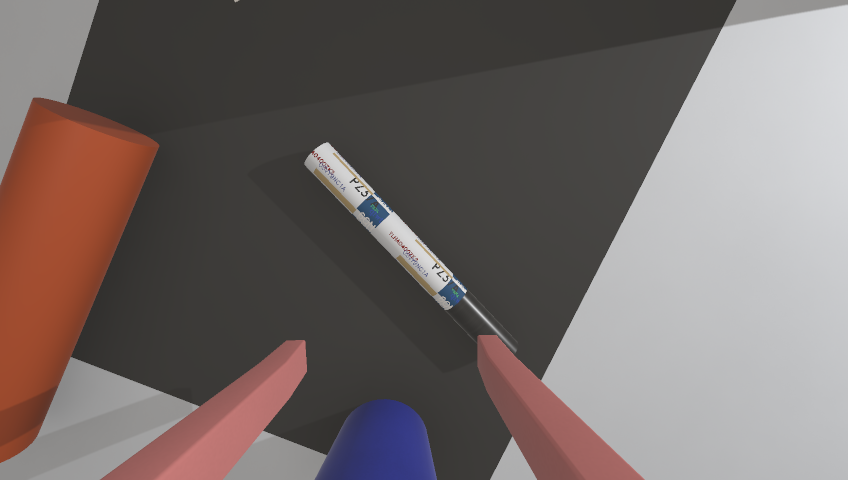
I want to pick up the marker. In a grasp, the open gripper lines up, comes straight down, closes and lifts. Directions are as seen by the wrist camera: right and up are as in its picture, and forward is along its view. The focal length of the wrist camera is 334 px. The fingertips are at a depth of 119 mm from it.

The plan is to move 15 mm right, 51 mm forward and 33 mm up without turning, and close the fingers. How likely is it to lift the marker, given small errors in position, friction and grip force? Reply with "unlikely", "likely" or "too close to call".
too close to call

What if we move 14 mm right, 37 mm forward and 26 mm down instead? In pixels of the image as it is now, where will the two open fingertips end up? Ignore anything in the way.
(363, 385) and (493, 381)

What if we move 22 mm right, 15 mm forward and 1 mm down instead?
(373, 345) and (525, 341)
